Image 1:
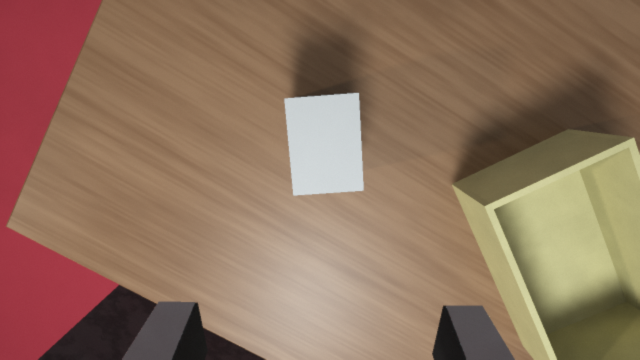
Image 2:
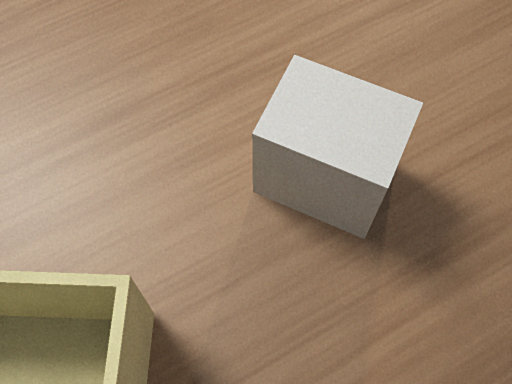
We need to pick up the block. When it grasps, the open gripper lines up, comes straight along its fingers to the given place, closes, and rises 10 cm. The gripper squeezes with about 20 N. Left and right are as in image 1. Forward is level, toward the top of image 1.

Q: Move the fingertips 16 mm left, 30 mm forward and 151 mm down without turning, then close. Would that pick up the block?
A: No
